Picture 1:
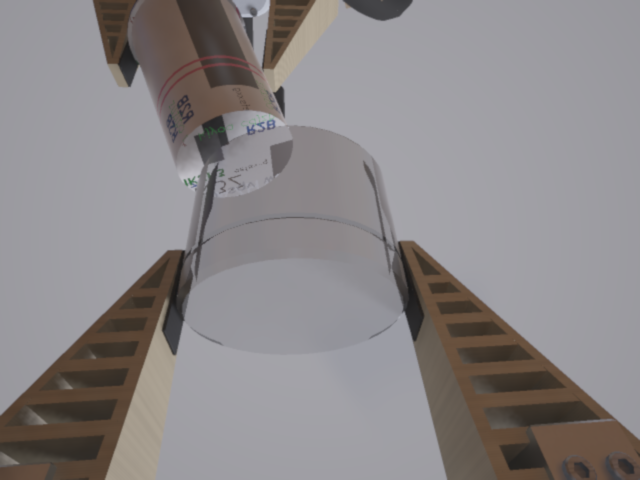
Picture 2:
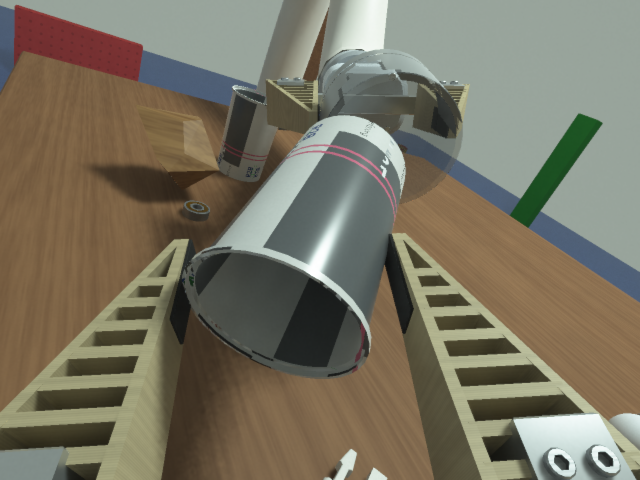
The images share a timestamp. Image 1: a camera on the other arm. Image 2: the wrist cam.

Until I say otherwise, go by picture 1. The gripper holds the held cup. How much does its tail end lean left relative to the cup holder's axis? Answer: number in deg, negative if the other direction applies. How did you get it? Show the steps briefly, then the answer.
Leading end at [237, 158]
50 mm back along its center line: [205, 78]
If it were straight, that would be at [245, 84]
The difference has a component of 38.9 px left
At about 2.26 px/mm, that's 38.9 / 2.26 = 17.2 mm
Its tail end leans asin(17.2 / 50) = 20° that way, so its leading end points right
Final answer: 20
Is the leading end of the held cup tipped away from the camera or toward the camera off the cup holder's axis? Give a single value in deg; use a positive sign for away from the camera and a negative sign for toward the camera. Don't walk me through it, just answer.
4
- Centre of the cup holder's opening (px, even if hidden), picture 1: [293, 200]
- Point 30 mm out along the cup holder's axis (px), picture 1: [292, 144]
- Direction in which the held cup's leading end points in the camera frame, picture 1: [0.38, 0.81, -0.44]
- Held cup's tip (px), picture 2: [349, 168]
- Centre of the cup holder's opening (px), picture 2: [391, 146]
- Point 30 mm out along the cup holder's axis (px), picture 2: [403, 178]
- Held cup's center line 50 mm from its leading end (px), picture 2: [308, 249]
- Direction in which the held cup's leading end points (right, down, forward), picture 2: [0.32, -0.66, 0.68]
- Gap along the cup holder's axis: 22.8 mm
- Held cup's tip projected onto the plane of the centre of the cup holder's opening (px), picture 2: [345, 145]
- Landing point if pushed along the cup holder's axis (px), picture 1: [233, 203]
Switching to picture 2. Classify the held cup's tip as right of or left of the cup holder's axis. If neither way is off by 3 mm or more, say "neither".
Left
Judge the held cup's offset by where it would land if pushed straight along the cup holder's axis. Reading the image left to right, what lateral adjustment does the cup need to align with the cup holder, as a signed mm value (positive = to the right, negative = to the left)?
+19.7 mm
